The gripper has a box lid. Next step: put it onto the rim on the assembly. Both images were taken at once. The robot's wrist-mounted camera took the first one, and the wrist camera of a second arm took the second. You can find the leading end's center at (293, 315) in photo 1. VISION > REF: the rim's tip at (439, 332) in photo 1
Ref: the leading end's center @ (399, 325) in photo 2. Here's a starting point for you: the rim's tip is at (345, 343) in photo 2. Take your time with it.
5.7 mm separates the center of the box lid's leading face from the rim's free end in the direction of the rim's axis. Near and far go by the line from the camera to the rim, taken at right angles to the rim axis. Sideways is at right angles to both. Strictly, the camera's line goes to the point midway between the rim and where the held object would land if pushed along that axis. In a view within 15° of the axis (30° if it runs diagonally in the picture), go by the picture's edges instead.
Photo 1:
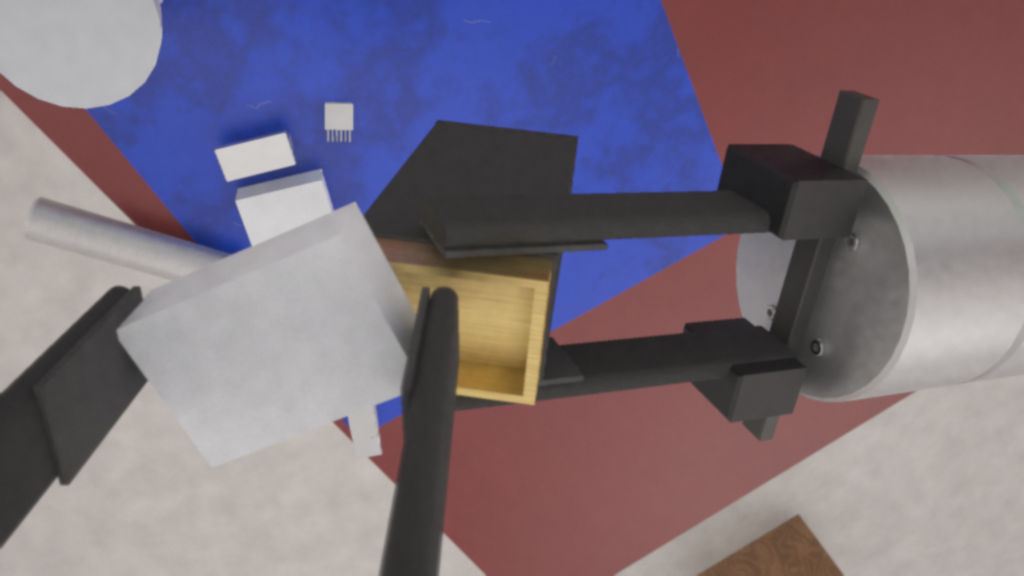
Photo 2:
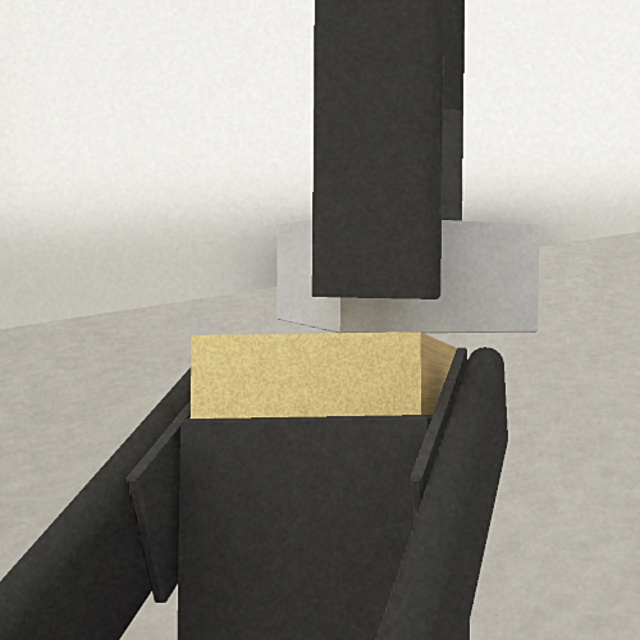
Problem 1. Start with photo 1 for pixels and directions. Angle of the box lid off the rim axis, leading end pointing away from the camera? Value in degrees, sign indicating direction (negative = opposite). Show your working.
Leading end at (293, 315)
20 mm back along its center line: (271, 359)
If it were straight, that would be at (258, 360)
The difference has a component of 6.8 px closer to the camera
At about 3.89 px/mm, that's 6.8 / 3.89 = 1.7 mm
Its rear end leans asin(1.7 / 20) = 5° that way, so its leading end points farther from the camera
Answer: 5

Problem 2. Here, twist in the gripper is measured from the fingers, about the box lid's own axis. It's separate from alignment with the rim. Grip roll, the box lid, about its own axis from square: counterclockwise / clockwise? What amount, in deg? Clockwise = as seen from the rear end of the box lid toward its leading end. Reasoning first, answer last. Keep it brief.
Across its leading end, its midline runs from (251, 246) to (332, 379)
Square in the fingers, that would run from (284, 239) to (301, 384)
So it's rolled about 24° counterclockwise
Answer: counterclockwise, 24°

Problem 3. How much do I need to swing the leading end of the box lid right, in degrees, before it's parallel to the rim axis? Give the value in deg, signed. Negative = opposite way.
6

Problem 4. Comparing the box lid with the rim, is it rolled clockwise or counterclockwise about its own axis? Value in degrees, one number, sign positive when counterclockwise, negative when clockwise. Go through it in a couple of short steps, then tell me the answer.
Across its leading end, its midline runs from (251, 246) to (332, 379)
Matched to the rim, that would run from (291, 239) to (295, 384)
So it's rolled about 28° counterclockwise
Answer: 28
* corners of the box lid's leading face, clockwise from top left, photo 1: (151, 289), (355, 201), (430, 340), (239, 416)
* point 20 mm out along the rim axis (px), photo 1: (420, 378)
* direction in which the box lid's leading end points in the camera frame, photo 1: [-0.01, -0.42, 0.91]
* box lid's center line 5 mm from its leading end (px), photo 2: (399, 300)
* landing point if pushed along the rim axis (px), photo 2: (399, 354)
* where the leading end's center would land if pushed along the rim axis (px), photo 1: (302, 303)
